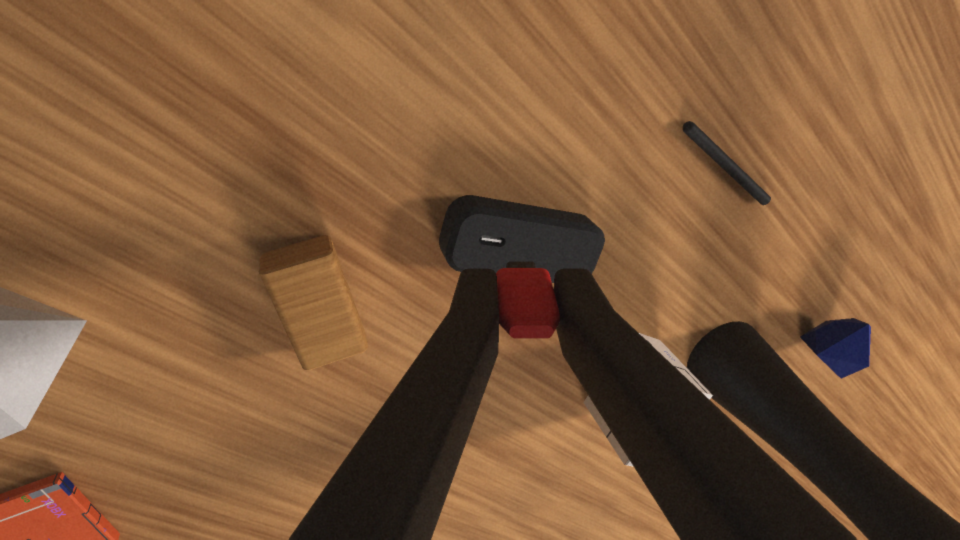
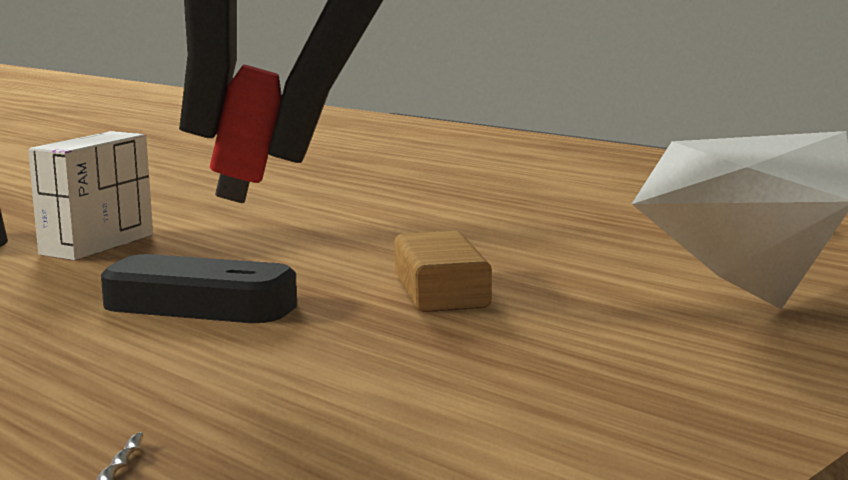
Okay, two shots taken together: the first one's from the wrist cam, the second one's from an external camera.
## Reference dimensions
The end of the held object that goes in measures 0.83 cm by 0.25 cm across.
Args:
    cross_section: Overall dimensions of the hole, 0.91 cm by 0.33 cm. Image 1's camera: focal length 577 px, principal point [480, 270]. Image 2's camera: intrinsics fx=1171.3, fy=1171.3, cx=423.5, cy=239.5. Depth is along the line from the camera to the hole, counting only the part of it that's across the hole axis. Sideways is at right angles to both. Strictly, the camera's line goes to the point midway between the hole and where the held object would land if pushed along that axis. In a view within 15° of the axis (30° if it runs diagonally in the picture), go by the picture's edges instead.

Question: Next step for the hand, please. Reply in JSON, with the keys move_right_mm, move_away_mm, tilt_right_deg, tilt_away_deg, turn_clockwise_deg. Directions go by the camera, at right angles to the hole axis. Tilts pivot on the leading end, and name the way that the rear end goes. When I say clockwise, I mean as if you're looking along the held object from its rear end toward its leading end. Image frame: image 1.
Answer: {"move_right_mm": -2.6, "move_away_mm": 1.2, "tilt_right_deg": 11, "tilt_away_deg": 13, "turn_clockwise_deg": 16}
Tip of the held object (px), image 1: [520, 265]
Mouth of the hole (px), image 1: [492, 241]
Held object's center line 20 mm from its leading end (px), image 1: [525, 298]
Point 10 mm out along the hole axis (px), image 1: [502, 255]
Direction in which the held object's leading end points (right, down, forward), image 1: [0.00, -0.42, 0.91]
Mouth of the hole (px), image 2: [241, 271]
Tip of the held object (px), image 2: [229, 199]
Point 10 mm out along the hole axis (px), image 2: [239, 236]
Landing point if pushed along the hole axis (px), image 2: [233, 274]
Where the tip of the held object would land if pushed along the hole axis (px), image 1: [497, 233]
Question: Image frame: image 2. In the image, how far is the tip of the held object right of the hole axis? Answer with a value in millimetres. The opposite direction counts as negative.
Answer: -2.0
